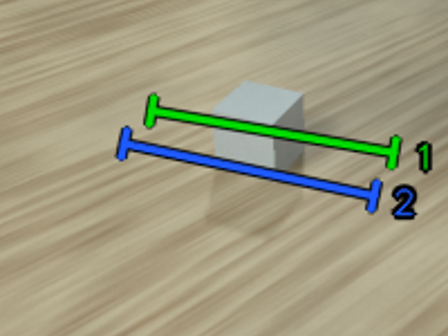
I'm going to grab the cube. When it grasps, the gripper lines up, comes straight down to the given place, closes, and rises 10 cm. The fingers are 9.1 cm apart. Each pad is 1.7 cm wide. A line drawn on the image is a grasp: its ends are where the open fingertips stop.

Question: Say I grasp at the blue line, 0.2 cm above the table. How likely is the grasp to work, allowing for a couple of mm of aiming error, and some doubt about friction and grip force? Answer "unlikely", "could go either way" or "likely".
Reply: likely
